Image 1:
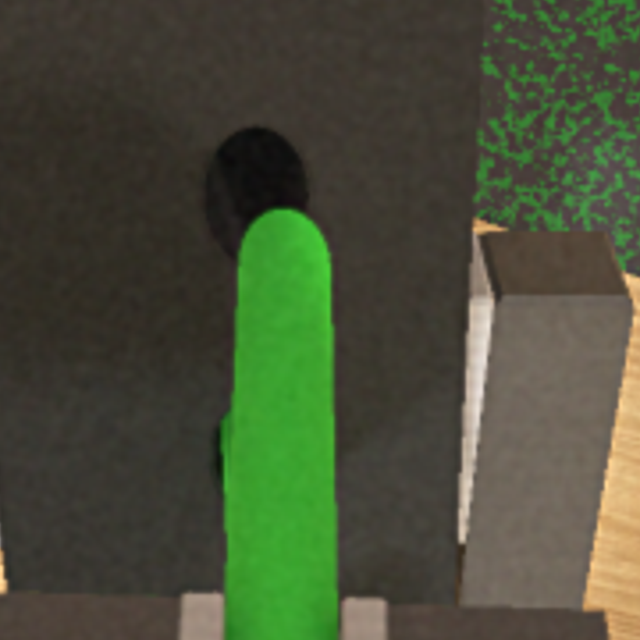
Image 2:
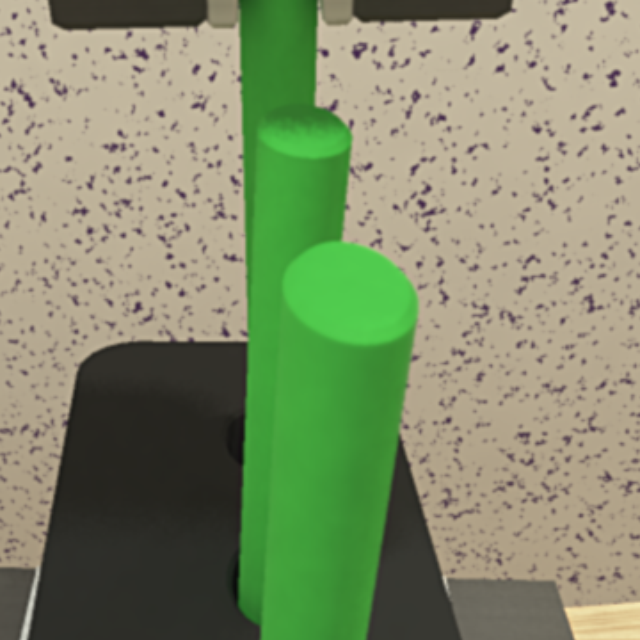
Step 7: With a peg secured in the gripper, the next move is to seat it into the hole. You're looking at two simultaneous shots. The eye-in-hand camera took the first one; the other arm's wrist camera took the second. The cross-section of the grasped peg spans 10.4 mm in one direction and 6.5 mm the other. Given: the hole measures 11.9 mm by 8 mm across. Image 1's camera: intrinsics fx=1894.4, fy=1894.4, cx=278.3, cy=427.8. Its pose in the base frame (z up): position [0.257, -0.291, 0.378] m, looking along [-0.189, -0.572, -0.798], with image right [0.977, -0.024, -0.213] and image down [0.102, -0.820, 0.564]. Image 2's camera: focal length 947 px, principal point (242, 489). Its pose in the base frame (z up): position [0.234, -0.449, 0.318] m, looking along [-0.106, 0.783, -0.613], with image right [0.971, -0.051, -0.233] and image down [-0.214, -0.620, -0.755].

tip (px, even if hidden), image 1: (284, 266)
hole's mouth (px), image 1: (256, 201)
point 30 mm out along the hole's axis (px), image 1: (276, 427)
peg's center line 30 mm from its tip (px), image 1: (281, 562)
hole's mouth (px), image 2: (259, 436)
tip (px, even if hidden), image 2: (278, 366)
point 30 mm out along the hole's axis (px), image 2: (272, 181)
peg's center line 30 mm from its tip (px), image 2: (278, 90)
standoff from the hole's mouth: 9.5 mm
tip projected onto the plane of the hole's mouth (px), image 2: (273, 437)
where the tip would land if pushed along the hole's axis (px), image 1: (278, 203)

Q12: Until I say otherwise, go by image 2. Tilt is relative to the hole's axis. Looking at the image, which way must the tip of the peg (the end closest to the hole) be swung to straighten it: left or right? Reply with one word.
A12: left

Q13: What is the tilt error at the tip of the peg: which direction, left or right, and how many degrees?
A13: Right, 3°

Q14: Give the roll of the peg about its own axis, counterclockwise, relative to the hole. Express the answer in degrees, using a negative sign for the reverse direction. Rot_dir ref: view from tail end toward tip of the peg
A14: 2

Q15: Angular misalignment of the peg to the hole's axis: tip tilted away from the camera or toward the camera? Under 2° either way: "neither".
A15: away

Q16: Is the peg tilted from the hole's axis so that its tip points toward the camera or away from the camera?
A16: away

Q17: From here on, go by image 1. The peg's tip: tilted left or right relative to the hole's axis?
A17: right
